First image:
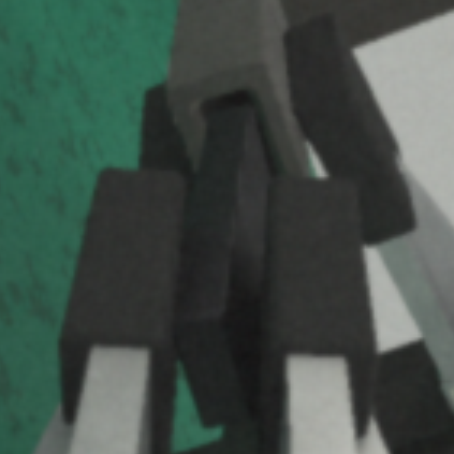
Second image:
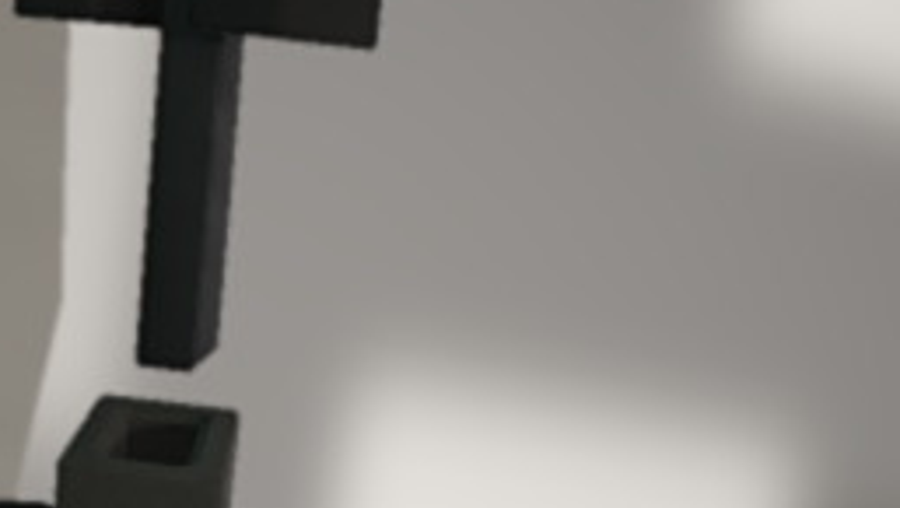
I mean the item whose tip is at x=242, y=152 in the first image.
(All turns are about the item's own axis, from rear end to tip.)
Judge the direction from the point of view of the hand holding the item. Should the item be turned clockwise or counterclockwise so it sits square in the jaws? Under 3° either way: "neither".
clockwise
